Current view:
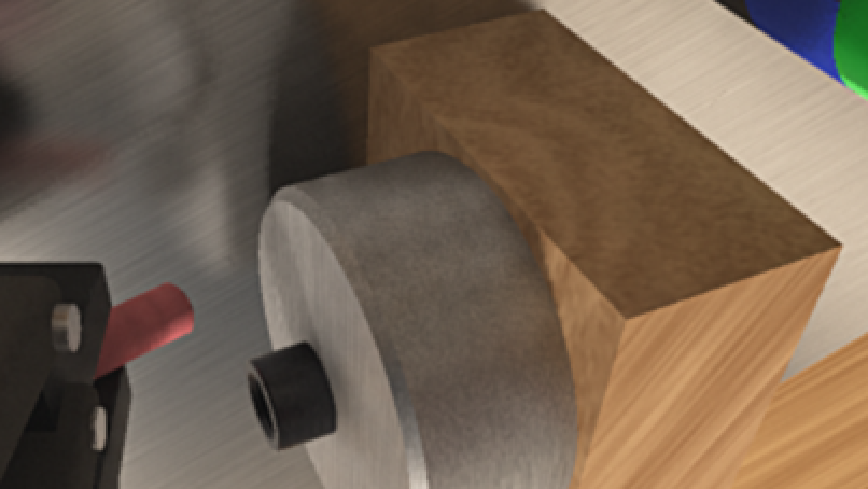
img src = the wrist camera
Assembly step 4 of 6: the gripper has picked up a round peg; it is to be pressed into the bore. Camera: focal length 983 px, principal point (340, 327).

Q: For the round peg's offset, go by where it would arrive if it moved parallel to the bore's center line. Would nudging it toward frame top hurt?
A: Yes
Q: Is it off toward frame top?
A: Yes
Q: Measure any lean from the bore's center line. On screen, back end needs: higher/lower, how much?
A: Higher, 9.4°
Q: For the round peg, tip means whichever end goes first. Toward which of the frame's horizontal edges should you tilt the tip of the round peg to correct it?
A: Toward the bottom edge
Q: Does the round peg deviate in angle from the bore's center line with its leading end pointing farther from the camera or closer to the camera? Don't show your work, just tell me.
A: farther
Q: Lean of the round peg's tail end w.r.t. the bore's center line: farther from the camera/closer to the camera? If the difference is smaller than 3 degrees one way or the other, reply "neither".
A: closer
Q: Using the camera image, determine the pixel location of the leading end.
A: (180, 305)
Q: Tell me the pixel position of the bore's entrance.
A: (261, 406)
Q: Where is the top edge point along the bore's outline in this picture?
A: (251, 377)
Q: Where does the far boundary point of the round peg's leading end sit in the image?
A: (172, 310)
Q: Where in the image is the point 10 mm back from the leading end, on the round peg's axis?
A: (120, 334)
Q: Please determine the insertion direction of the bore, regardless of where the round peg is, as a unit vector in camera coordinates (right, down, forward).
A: [0.91, -0.29, 0.29]
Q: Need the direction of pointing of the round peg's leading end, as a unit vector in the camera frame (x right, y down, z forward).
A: [0.71, -0.40, 0.57]
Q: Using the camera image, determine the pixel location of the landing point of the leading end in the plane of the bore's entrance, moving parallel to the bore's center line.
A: (224, 293)
